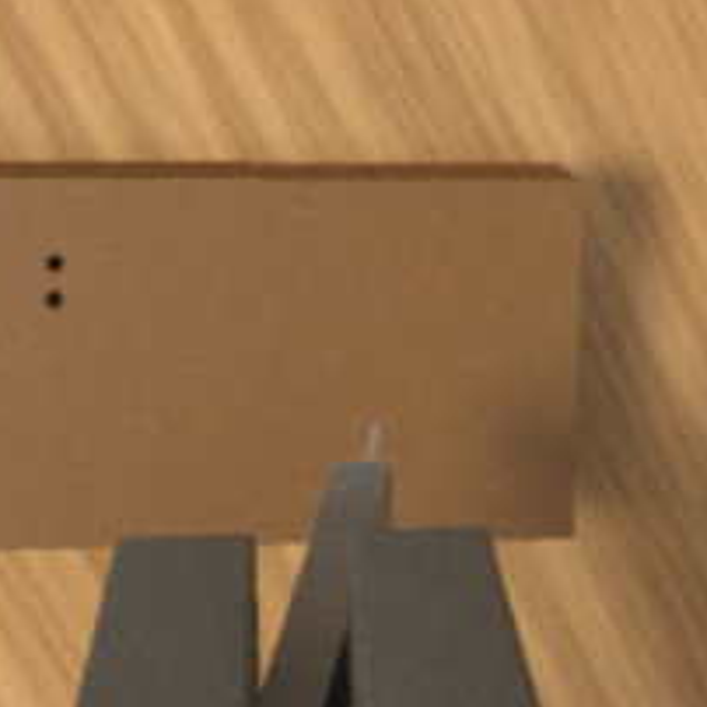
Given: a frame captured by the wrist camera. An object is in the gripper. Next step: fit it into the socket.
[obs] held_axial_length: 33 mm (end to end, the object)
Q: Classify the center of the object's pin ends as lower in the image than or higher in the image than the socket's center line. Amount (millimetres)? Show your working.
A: Leading end at (380, 447), socket at (55, 282)
Gap along the axis ≈ 11.2 mm
Pushed straight in, it lands at (363, 406)
Its miss has a component of 132.9 px toward the bottom of the picture
Scale that way ≈ 13.81 px/mm
Offset = 132.9 / 13.81 = 9.6 mm
=> 9.6 mm lower

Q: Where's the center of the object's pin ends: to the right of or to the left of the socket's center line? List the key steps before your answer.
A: Leading end at (380, 447), socket at (55, 282)
Gap along the axis ≈ 11.2 mm
Pushed straight in, it lands at (363, 406)
Its miss has a component of 306.4 px right
Scale that way ≈ 14.06 px/mm
Offset = 306.4 / 14.06 = 21.8 mm
=> Right

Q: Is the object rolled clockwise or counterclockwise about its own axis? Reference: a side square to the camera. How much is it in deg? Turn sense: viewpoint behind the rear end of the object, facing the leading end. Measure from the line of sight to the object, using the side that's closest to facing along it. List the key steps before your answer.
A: Across its leading end, its midline runs from (373, 447) to (387, 447)
Square to the camera, that would run from (373, 445) to (387, 449)
So it's rolled about 16° counterclockwise
=> 16° counterclockwise

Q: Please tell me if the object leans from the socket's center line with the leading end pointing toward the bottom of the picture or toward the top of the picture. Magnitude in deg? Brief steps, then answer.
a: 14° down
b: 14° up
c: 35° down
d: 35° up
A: Leading end at (380, 447)
20 mm back along its center line: (330, 620)
If it were straight, that would be at (420, 539)
The difference has a component of 85.1 px toward the bottom of the picture
At about 16.93 px/mm, that's 85.1 / 16.93 = 5.0 mm
Its rear end leans asin(5.0 / 20) = 14° that way, so its leading end points toward the top of the picture
=> b

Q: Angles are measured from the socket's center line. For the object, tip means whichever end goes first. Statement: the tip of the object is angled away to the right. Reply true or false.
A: true

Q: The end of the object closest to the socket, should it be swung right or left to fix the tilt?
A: It should be swung left.

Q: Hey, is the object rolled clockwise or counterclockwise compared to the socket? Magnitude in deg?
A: 2° counterclockwise

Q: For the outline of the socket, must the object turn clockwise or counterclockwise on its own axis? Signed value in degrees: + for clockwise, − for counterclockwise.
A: 2

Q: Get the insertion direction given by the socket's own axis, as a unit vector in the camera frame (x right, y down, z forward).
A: [-0.12, -0.08, 0.99]

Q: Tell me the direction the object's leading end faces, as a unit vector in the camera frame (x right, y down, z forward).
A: [0.14, -0.33, 0.94]

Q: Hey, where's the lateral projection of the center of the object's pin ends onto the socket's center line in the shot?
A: (48, 313)
